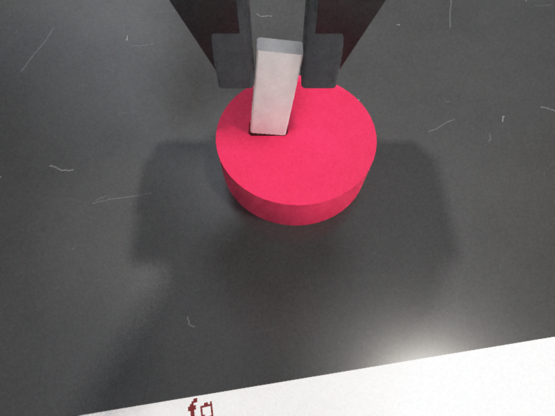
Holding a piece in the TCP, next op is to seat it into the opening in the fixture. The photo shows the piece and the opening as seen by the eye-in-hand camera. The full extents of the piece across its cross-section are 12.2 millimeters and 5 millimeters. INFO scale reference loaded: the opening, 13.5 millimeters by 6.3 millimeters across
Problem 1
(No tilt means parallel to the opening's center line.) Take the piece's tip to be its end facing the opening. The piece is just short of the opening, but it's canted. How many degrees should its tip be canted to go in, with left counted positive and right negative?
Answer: -7°
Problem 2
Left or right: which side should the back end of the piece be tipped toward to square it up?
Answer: Left
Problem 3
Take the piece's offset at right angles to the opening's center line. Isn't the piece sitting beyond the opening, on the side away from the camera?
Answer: No
